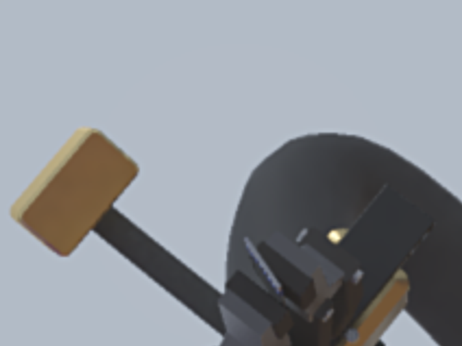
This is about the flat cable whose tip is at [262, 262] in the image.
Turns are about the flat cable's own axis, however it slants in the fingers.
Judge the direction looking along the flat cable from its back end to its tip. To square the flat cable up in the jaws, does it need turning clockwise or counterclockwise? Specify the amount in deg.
Clockwise, 17 degrees
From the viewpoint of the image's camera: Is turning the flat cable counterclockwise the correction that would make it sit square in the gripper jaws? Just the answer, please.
Yes
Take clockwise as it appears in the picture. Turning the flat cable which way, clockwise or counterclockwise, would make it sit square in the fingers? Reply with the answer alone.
Counterclockwise
